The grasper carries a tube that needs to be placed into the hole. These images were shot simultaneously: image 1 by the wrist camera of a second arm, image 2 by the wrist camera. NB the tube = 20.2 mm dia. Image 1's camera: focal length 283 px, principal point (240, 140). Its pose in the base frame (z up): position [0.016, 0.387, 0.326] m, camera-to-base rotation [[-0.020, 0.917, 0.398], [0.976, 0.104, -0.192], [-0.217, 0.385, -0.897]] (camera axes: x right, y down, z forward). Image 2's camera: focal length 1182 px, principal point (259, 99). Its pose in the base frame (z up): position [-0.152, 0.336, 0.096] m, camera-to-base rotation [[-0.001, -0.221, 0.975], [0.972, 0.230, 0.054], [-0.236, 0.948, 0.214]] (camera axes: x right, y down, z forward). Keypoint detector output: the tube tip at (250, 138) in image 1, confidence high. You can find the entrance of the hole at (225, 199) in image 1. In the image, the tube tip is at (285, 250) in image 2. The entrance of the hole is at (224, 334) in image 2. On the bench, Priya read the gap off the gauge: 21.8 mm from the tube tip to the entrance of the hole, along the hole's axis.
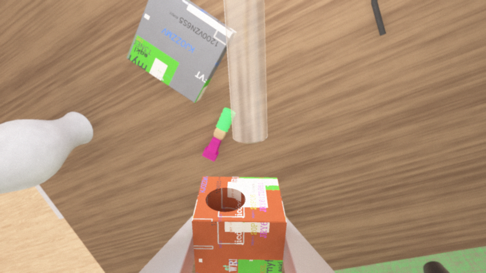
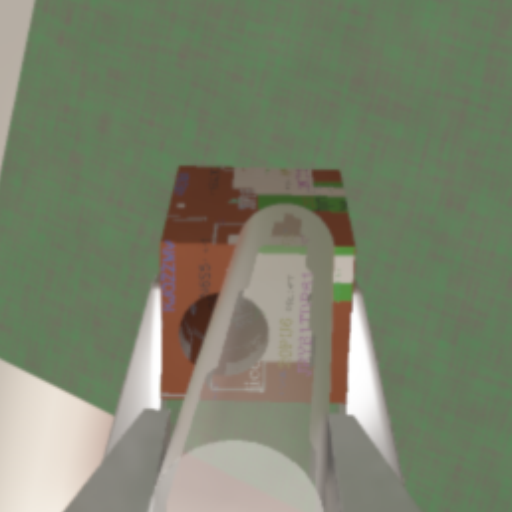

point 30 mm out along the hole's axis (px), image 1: (225, 147)
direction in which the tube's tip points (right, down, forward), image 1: [0.05, 0.94, 0.33]
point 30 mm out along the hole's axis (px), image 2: (219, 397)
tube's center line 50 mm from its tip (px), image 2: (270, 335)
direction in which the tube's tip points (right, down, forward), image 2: [0.07, -0.15, 0.99]
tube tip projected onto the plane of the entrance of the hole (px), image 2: (284, 214)
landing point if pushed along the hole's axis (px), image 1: (249, 170)
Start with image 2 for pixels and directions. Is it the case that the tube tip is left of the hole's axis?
no
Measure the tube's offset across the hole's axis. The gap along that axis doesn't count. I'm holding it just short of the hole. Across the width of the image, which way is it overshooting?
To the right.
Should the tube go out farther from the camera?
Yes
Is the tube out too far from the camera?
No
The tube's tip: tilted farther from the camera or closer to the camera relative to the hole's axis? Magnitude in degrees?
farther, 5°
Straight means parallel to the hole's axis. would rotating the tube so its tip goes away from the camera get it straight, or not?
no
